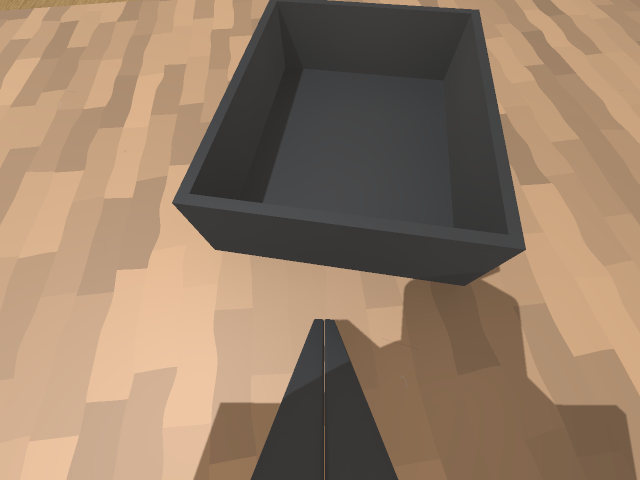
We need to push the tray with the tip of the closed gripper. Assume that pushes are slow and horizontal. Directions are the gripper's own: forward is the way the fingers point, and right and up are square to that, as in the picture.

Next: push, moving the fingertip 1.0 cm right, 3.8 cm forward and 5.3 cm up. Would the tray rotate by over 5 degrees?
No
